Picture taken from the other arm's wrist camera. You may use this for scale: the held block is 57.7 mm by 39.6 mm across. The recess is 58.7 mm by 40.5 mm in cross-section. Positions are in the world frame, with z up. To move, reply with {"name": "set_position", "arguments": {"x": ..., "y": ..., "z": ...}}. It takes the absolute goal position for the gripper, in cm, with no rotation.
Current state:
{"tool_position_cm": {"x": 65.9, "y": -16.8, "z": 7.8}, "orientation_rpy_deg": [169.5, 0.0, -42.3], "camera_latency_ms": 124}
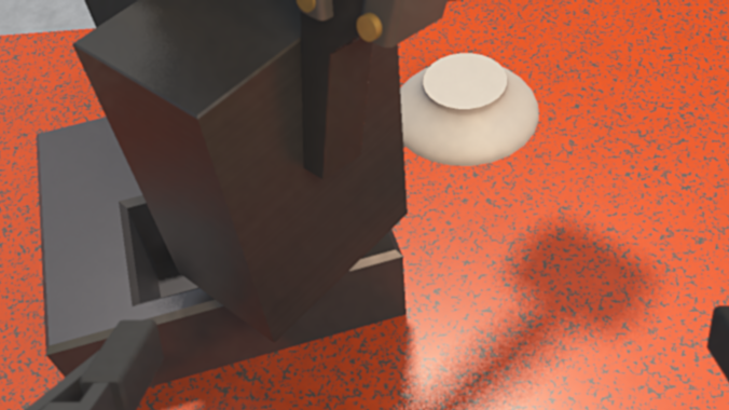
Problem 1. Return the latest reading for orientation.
[169.5, 0.0, -42.3]

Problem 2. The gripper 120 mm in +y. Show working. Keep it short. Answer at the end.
Now at {"x": 65.9, "y": -16.8, "z": 7.8}
Move by {"x": 0.0, "y": 12.0, "z": 0.0}
x: 65.9 + 0.0 = 65.9
y: -16.8 + 12.0 = -4.8
z: 7.8 + 0.0 = 7.8
Final answer: {"name": "set_position", "arguments": {"x": 65.9, "y": -4.8, "z": 7.8}}

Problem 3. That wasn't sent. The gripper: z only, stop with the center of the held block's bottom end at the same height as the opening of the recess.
{"name": "set_position", "arguments": {"x": 65.9, "y": -16.8, "z": 7.0}}
